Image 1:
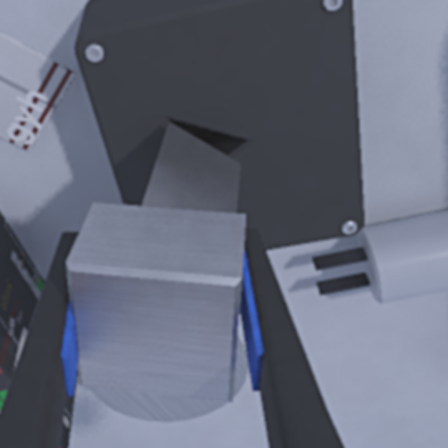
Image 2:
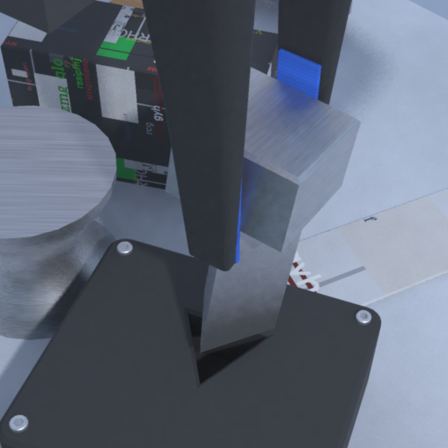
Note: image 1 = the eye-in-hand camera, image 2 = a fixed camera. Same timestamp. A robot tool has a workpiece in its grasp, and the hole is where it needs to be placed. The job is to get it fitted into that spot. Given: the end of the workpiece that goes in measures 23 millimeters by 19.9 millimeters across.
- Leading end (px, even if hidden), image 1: (193, 158)
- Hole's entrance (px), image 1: (201, 151)
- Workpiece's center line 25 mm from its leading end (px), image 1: (182, 207)
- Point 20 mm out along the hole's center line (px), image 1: (206, 191)
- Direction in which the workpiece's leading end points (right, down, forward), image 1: [0.15, -0.50, 0.85]
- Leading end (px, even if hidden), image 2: (226, 325)
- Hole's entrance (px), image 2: (218, 341)
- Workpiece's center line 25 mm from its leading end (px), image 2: (240, 261)
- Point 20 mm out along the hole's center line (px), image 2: (219, 298)
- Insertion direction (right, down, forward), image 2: [-0.12, 0.66, 0.74]
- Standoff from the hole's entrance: 5 mm
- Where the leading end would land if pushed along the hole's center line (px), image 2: (225, 336)
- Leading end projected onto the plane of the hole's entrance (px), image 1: (192, 149)
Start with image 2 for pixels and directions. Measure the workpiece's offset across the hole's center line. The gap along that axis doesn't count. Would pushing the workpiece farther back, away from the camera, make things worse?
Yes
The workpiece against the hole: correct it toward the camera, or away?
toward the camera
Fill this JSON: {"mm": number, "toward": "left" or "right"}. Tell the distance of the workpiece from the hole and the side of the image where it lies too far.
{"mm": 2, "toward": "right"}
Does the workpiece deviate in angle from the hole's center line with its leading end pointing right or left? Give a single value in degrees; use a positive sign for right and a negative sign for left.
-8
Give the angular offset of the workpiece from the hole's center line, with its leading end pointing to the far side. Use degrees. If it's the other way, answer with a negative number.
-6
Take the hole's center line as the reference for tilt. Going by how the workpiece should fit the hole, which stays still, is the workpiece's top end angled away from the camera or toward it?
The top end is angled 6 degrees away from the camera.
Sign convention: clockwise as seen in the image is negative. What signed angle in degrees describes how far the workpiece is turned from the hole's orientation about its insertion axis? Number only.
-12
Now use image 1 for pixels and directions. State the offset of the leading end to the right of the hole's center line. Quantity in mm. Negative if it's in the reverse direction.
-2
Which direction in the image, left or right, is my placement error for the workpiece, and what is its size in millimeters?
Left, 2 mm
